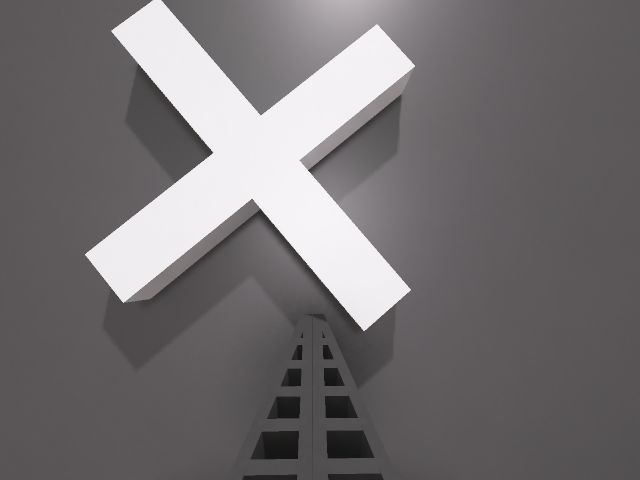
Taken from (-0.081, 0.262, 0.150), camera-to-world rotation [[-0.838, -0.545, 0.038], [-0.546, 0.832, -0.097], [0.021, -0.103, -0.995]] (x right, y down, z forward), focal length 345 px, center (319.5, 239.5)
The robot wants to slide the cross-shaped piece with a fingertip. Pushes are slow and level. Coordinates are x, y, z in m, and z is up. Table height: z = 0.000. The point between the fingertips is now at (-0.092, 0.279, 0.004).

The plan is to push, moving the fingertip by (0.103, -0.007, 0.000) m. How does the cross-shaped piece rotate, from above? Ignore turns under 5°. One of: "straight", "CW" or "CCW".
CW

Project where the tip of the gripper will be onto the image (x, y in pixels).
(120, 176)

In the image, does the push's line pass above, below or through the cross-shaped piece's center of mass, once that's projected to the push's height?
Below it
